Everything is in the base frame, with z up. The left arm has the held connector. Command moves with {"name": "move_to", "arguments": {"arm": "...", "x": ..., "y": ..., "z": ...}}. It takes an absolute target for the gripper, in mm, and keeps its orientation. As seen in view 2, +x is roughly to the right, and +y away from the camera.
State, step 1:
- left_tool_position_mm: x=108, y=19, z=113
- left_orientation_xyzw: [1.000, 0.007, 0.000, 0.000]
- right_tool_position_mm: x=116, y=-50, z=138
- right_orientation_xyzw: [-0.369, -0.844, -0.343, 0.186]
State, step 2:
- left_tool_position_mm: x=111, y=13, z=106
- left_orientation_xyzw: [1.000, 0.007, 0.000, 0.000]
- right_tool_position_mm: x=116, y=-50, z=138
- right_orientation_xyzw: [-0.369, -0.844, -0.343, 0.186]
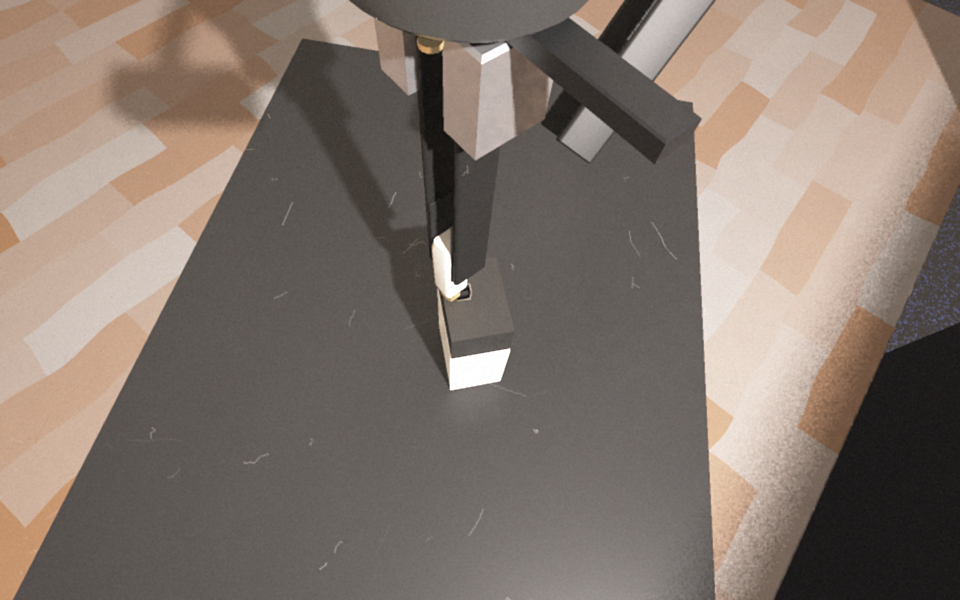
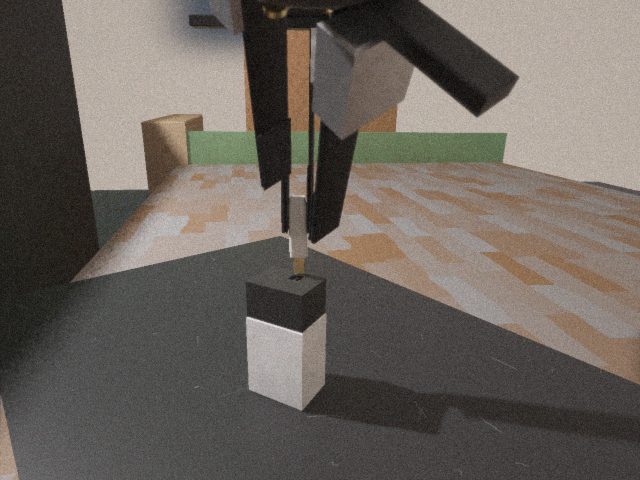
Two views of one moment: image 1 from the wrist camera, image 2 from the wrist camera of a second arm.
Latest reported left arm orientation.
[1.000, 0.007, 0.000, 0.000]

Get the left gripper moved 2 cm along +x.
{"name": "move_to", "arguments": {"arm": "left", "x": 131, "y": 13, "z": 106}}

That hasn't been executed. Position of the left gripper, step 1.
x=108, y=19, z=113
